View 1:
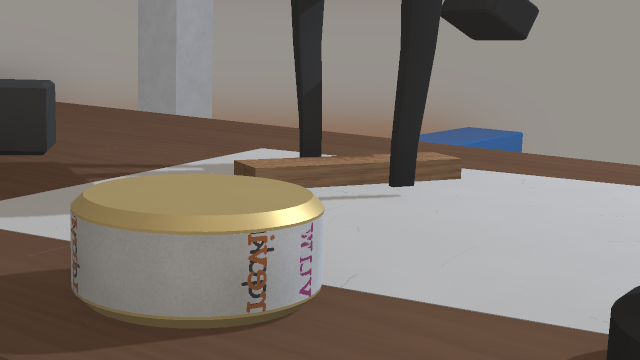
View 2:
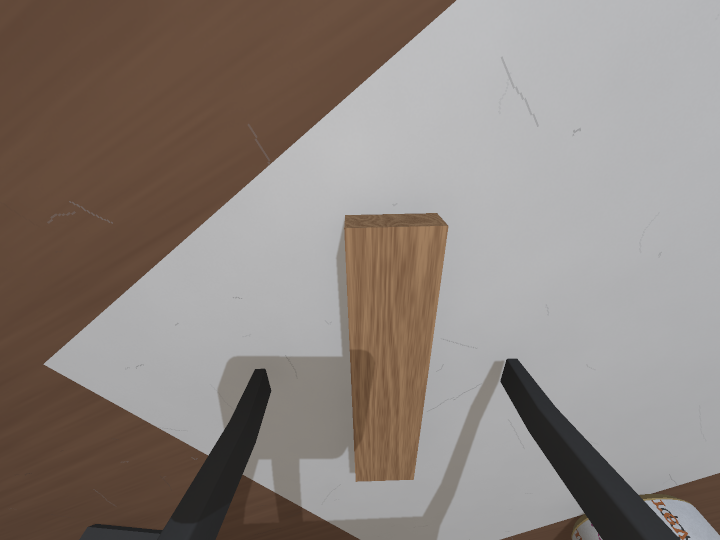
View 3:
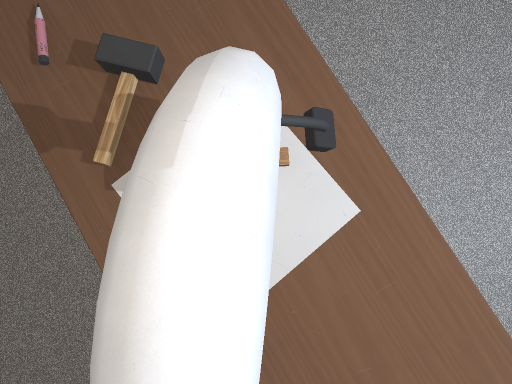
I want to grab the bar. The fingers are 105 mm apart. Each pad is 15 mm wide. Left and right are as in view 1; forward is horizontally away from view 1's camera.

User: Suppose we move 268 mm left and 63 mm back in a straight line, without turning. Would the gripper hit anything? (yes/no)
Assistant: yes
